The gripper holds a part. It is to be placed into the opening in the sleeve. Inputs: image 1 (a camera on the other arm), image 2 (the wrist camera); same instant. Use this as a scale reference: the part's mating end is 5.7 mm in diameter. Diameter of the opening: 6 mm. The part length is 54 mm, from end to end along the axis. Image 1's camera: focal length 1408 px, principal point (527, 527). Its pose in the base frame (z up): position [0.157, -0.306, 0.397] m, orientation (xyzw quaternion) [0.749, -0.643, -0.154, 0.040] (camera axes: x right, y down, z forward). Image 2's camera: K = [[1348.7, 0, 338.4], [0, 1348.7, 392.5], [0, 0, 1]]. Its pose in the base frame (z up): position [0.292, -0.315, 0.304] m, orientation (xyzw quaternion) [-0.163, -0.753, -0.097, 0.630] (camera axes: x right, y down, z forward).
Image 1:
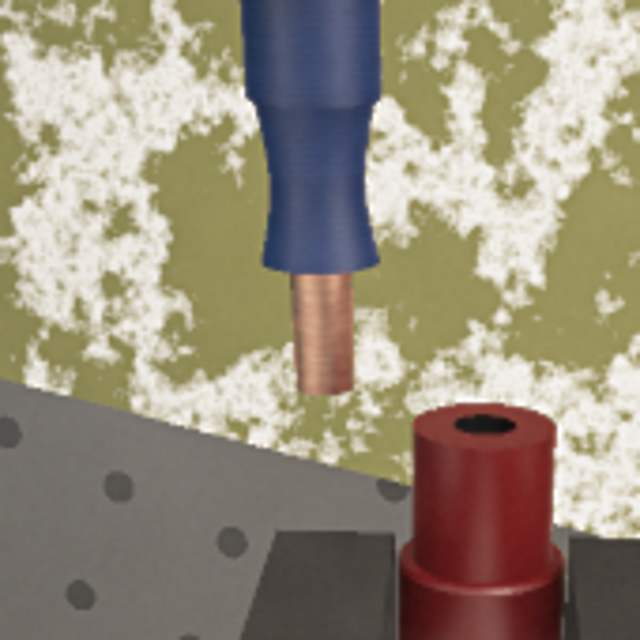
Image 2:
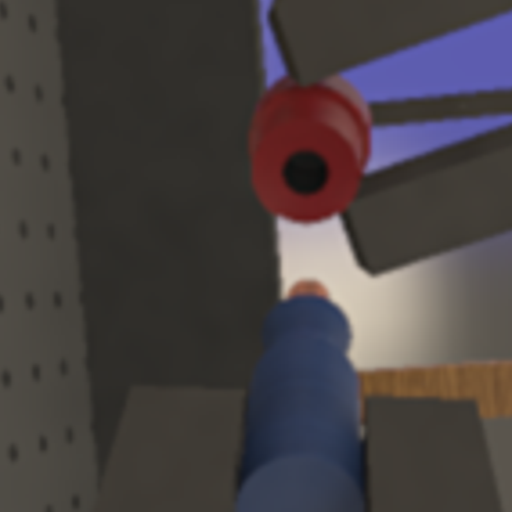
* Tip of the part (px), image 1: (325, 386)
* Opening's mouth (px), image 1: (484, 424)
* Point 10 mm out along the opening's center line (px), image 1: (487, 320)
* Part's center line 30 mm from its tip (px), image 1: (312, 59)
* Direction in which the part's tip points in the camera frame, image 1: [-0.02, 0.91, 0.41]
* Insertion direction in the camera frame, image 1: [-0.03, 0.92, 0.39]
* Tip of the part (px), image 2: (308, 298)
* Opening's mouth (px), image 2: (305, 172)
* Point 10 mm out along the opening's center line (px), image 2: (302, 195)
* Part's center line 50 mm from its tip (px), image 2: (301, 489)
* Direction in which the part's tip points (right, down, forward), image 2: [-0.01, -0.43, 0.90]
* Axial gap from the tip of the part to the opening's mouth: 1.7 mm
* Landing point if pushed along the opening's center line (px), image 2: (309, 294)
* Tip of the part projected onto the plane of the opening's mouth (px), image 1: (326, 403)
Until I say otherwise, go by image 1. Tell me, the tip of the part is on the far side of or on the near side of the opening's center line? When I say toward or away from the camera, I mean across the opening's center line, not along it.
Far side
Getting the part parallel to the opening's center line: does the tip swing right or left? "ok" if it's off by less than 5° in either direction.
ok
